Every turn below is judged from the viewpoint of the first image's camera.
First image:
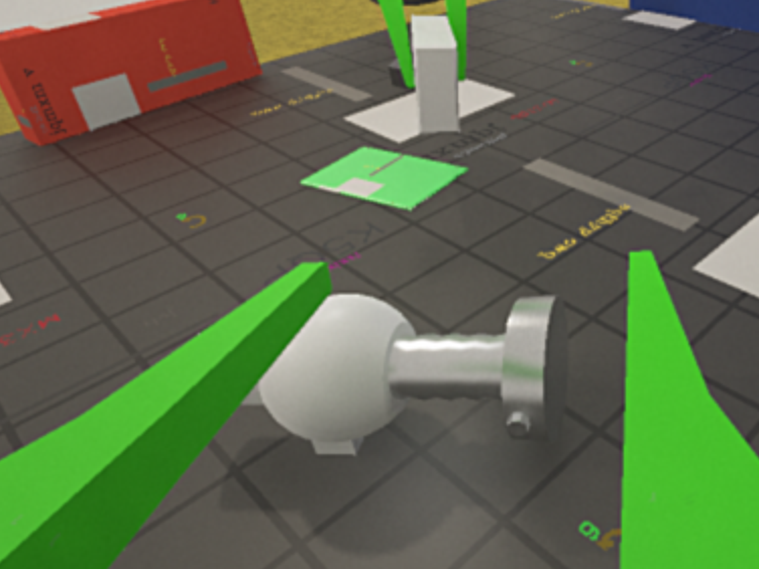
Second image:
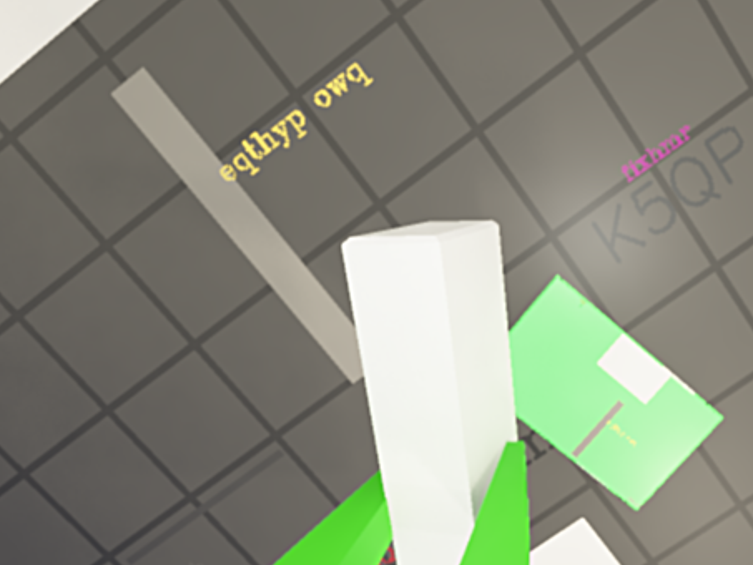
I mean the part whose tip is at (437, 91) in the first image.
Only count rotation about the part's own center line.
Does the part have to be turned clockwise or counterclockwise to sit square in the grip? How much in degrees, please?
6° counterclockwise
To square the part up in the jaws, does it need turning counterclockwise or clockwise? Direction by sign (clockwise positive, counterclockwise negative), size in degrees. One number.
-6
